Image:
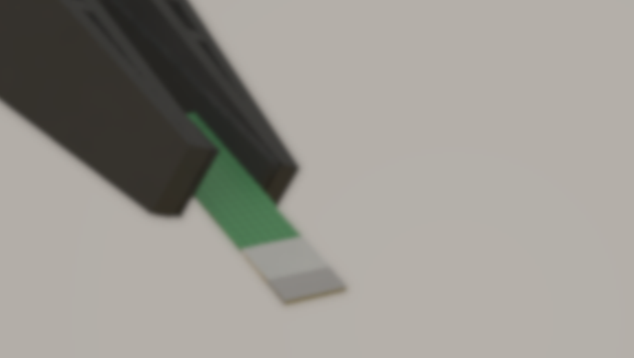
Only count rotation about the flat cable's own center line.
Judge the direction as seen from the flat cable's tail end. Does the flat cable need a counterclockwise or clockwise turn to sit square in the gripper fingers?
Counterclockwise
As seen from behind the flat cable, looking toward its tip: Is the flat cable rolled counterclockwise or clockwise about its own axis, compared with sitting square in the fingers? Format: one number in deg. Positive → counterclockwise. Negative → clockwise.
-21
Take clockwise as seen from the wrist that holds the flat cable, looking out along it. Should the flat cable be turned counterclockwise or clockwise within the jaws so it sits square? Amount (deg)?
21° counterclockwise
